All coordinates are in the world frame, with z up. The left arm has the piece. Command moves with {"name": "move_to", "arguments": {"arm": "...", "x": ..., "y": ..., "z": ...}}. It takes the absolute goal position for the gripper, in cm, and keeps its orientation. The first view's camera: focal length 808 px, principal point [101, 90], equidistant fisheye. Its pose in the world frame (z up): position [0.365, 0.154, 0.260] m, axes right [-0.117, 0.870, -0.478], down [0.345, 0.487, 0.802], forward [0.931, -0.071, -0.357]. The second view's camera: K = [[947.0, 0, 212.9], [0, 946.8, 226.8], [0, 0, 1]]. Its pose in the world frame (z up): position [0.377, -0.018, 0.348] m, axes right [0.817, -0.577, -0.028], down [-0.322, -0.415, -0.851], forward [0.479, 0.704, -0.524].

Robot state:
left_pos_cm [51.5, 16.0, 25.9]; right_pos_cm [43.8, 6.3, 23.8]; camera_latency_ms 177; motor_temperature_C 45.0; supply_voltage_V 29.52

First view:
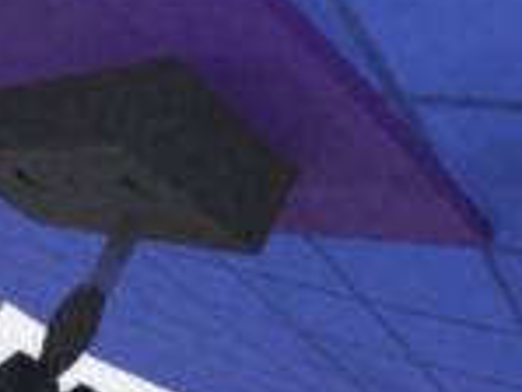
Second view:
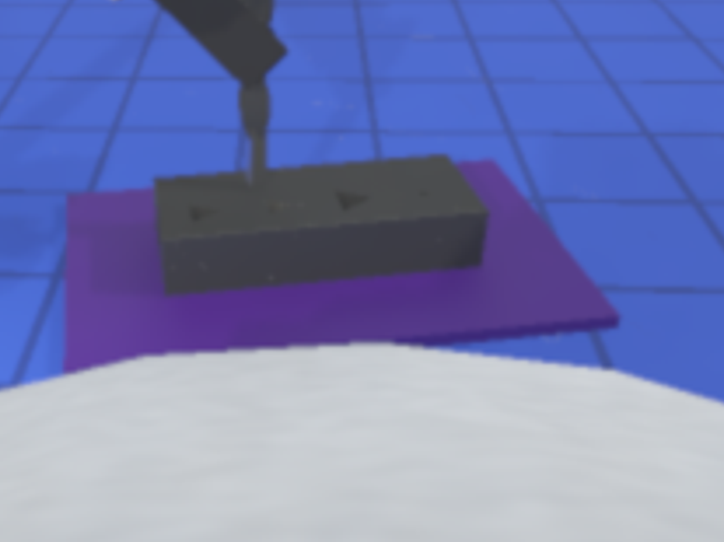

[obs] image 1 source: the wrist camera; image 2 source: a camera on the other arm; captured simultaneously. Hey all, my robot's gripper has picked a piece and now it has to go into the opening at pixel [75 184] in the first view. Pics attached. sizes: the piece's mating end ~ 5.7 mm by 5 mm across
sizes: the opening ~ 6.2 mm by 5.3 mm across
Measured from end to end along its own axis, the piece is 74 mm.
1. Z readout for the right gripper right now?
23.8
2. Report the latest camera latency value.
177 ms
